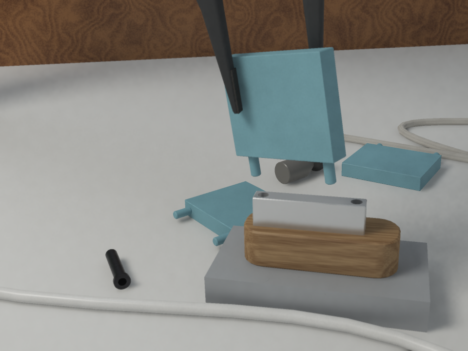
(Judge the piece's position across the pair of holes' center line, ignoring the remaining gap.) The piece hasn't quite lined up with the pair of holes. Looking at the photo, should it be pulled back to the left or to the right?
It should be pulled back to the right.

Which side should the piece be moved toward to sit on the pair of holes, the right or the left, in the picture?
right

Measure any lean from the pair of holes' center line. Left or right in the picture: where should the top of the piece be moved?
Right

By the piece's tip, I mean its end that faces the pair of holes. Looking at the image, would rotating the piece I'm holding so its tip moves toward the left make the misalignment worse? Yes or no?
No

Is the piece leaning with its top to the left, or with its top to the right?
Top to the left

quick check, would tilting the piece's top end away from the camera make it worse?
yes
